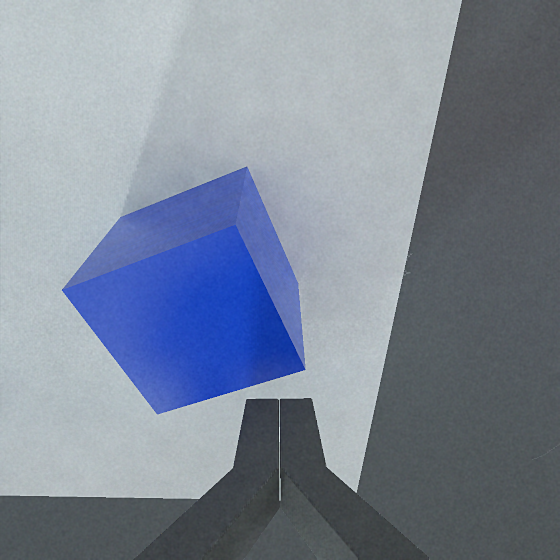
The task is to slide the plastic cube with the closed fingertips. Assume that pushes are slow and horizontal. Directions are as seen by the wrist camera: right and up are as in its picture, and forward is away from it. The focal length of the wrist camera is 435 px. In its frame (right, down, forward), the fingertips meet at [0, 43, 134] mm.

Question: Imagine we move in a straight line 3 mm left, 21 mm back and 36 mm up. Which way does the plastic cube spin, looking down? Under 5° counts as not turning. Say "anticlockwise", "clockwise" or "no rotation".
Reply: anticlockwise

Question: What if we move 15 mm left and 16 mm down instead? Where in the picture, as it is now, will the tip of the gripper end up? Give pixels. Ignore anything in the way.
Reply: [230, 470]

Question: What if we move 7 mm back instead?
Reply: [279, 427]

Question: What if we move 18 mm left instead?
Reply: [220, 419]
